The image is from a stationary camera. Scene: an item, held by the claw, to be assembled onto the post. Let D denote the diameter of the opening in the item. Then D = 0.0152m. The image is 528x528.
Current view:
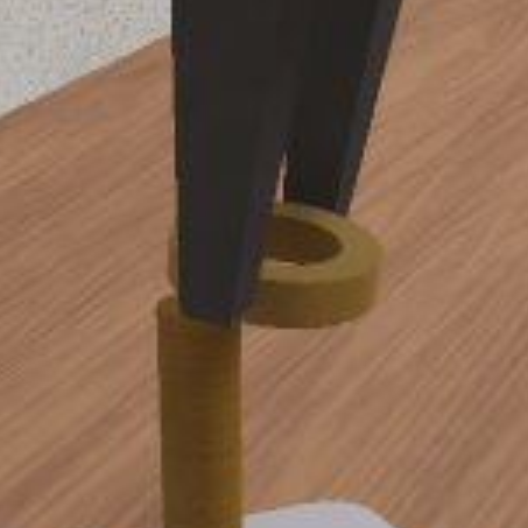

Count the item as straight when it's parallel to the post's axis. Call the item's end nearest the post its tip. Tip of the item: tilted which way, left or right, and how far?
7° to the left

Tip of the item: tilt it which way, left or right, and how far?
7° to the right

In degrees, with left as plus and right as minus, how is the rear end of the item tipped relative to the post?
-7°

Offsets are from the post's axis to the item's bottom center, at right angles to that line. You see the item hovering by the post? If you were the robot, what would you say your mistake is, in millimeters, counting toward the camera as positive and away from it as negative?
+3.9 mm

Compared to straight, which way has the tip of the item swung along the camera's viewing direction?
Away from the camera

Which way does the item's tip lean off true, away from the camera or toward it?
Away

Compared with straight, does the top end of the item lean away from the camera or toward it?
toward

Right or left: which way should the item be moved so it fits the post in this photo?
left

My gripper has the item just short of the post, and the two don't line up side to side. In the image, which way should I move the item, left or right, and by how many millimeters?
Left, 8.7 mm
